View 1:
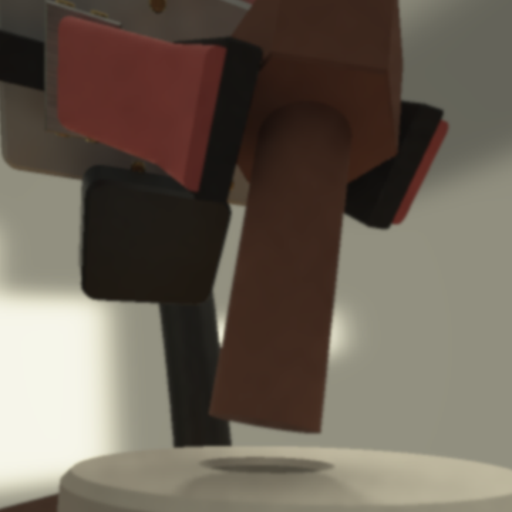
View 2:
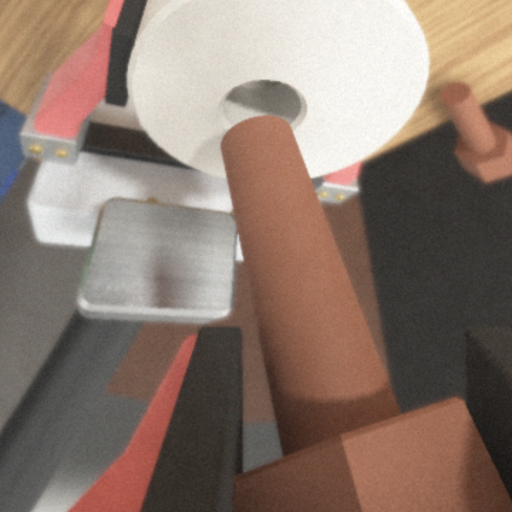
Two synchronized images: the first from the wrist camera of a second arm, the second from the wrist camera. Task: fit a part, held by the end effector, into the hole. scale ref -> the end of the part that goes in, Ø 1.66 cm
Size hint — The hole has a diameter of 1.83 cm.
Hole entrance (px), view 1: (264, 463)
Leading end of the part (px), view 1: (263, 424)
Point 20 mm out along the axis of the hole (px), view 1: (262, 337)
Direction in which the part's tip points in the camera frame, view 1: [-0.17, 0.95, -0.24]
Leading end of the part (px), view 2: (257, 141)
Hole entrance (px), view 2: (262, 112)
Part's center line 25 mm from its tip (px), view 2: (288, 247)
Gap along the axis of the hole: 6.1 mm
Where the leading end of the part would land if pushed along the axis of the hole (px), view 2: (256, 120)
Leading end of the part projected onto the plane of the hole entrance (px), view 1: (264, 466)
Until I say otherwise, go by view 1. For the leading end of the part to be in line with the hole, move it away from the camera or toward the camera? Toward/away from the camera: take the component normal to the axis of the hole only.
Away
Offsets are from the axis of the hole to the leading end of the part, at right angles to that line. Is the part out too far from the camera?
No
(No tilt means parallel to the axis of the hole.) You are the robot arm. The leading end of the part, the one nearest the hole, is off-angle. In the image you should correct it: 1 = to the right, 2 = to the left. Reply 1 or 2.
1
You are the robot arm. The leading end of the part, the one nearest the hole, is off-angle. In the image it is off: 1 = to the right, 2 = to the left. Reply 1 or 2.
2
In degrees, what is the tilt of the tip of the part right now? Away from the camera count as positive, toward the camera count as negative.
-5°
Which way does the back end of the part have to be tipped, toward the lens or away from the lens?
Toward the lens
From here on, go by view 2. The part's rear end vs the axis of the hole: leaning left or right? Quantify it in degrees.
Right, 11 deg
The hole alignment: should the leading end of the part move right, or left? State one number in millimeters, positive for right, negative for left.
1.6
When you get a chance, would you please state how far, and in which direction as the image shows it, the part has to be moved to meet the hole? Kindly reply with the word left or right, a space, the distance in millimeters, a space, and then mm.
right 1.6 mm
